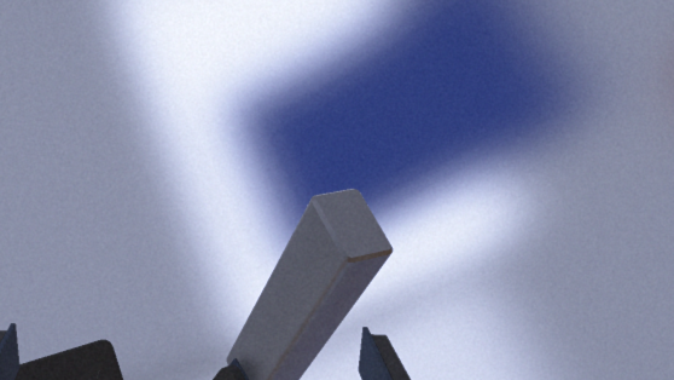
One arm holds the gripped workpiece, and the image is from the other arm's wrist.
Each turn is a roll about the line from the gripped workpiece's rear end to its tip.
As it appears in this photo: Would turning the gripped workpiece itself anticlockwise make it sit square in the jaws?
Yes

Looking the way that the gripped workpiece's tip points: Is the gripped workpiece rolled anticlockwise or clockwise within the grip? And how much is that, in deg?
8 degrees anticlockwise

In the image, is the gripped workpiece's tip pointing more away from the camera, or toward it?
Toward

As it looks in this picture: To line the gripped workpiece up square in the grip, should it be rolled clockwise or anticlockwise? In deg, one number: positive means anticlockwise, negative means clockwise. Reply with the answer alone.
8
